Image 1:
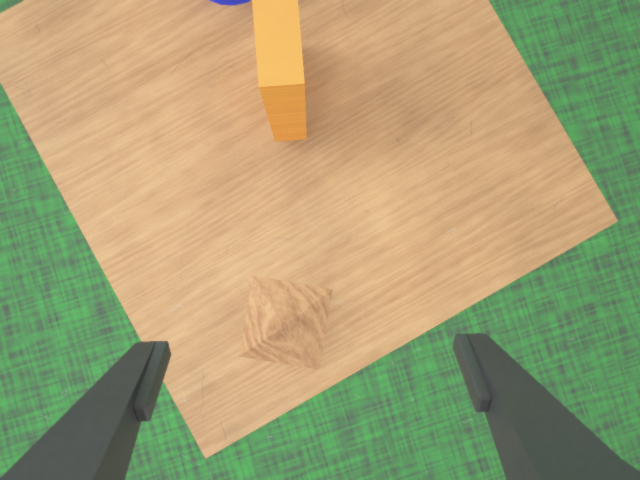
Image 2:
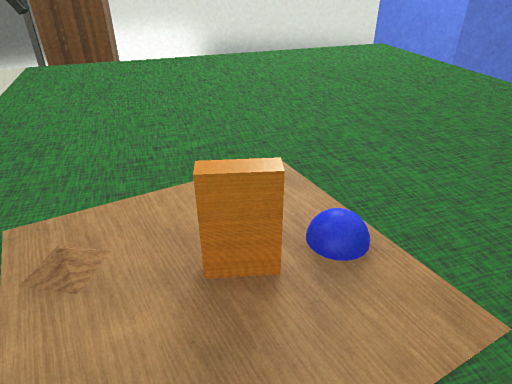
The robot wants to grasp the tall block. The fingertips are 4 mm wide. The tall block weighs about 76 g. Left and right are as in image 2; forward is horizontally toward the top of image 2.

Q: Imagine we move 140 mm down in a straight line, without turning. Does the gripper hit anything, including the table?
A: No
